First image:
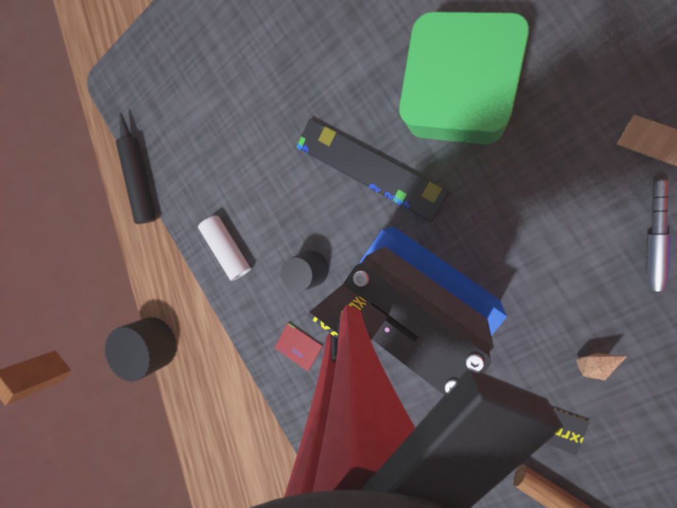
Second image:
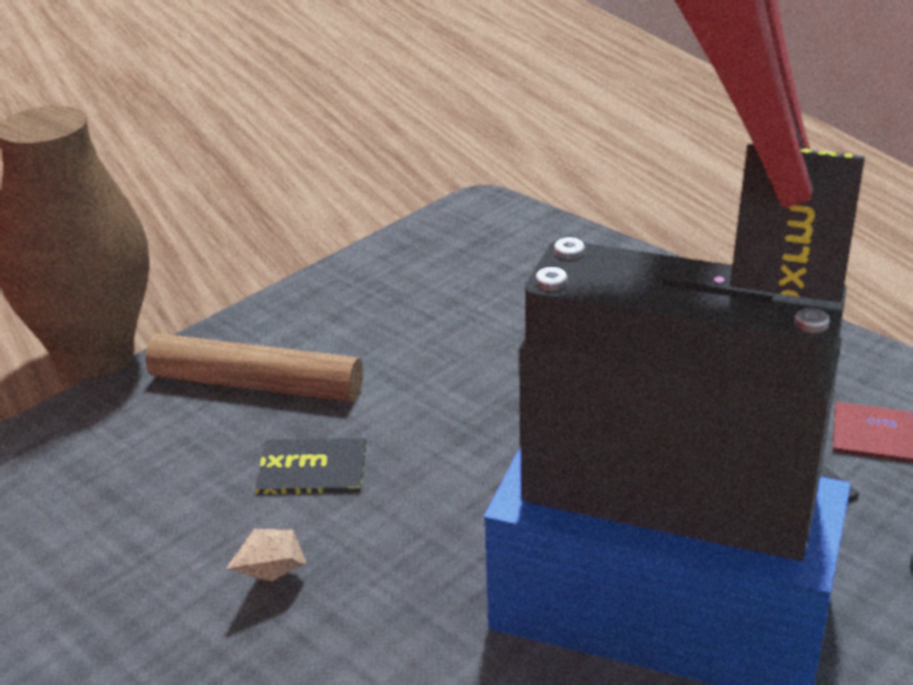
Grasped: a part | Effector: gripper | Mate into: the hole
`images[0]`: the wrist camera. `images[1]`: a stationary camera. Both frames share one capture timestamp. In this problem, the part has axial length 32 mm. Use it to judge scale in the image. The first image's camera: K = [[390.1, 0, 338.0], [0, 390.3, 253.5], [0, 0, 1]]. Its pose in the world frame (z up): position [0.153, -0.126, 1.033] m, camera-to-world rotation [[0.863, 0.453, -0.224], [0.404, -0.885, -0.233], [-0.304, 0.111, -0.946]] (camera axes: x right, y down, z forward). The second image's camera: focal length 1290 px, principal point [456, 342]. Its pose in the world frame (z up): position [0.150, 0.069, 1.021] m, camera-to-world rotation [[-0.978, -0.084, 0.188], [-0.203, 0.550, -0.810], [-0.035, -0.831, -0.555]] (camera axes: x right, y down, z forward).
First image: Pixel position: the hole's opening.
[392, 322]
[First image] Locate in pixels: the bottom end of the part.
[363, 301]
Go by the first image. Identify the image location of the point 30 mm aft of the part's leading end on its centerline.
[336, 331]
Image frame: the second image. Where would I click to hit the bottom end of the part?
[785, 293]
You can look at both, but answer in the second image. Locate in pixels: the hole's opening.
[715, 290]
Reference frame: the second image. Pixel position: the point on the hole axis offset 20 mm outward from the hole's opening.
[722, 210]
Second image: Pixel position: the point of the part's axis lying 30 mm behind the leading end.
[804, 159]
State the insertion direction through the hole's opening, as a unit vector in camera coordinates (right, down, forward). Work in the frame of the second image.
[0.04, 0.83, 0.56]
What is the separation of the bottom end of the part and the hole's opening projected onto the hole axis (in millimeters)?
2 mm
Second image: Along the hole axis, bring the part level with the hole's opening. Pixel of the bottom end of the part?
[784, 301]
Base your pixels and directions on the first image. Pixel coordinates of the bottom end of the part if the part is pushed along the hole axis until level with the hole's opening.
[364, 300]
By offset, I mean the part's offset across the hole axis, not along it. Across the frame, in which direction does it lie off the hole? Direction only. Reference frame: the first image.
left
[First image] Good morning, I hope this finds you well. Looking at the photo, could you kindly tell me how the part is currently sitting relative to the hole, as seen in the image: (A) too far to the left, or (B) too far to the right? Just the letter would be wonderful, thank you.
A
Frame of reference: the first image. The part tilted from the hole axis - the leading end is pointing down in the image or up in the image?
Up
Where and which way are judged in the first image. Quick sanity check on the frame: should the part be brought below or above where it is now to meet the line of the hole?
Below
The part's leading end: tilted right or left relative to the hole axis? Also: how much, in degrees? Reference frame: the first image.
Right, 5.6°
